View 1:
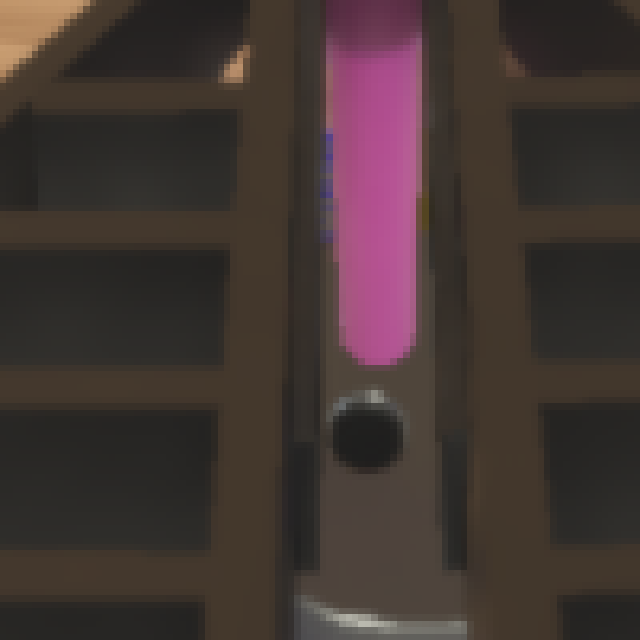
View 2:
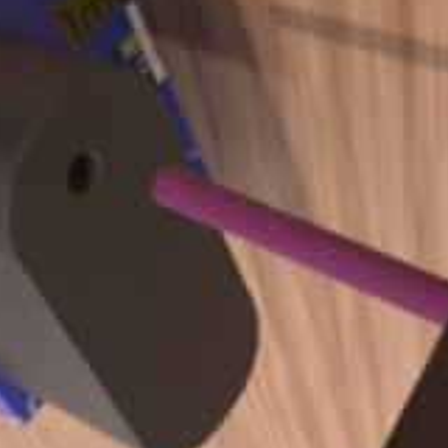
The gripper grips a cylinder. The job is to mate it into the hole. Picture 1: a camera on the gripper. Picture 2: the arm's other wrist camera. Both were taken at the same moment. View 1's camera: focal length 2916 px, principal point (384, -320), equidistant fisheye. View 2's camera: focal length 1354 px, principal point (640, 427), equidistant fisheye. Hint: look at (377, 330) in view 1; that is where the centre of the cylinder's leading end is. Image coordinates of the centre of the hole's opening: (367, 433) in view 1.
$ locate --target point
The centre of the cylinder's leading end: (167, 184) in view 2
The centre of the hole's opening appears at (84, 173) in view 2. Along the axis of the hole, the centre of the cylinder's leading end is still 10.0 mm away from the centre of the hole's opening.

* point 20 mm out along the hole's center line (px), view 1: (388, 304)
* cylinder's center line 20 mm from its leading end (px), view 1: (375, 199)
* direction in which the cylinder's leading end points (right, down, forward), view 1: [0.00, 0.52, 0.85]
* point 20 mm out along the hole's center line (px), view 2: (226, 232)
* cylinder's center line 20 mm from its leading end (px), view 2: (312, 246)
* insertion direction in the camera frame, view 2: [-0.88, -0.38, 0.28]
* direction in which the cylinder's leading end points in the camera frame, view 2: [-0.86, -0.38, 0.35]
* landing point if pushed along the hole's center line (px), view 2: (99, 156)
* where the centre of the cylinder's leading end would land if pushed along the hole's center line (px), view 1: (367, 392)
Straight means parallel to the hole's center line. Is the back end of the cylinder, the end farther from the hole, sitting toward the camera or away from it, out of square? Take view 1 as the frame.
Toward the camera
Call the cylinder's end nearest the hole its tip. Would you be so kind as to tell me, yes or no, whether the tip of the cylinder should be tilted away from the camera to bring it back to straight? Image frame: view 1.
No
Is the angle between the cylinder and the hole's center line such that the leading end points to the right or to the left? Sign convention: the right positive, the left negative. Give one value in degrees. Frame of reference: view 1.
3.1
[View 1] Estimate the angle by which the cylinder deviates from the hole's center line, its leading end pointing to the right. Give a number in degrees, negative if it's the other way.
3.1
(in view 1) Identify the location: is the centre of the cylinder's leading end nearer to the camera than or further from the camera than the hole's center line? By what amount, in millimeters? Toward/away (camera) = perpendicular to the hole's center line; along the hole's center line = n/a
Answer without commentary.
further, 2 mm
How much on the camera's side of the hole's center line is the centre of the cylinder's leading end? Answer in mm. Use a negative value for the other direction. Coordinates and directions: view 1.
-2
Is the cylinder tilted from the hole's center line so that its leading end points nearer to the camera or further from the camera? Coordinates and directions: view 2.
further
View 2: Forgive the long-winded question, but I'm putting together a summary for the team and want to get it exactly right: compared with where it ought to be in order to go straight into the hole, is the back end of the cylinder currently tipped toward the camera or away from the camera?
Toward
